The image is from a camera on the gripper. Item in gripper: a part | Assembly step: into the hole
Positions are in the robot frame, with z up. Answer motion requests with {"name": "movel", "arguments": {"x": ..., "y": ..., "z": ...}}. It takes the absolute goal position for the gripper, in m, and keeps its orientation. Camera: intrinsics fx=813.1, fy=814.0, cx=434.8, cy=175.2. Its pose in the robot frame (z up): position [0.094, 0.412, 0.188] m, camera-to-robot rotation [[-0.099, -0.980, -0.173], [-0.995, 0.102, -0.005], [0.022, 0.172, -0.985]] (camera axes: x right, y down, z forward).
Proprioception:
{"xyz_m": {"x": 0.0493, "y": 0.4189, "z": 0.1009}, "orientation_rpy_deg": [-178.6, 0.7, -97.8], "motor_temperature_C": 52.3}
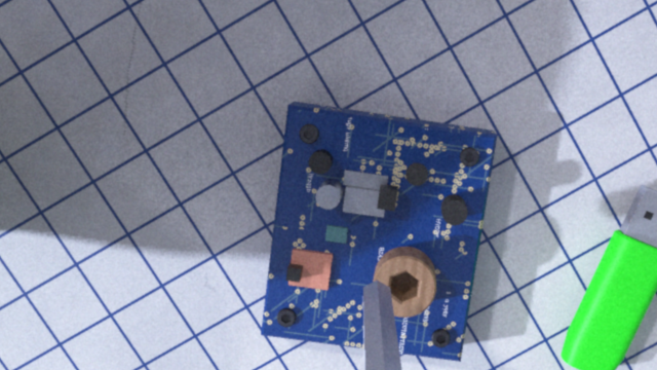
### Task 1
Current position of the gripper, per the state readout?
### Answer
{"x": 0.0493, "y": 0.4189, "z": 0.1009}
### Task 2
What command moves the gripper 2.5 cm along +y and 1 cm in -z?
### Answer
{"name": "movel", "arguments": {"x": 0.0493, "y": 0.4439, "z": 0.0909}}
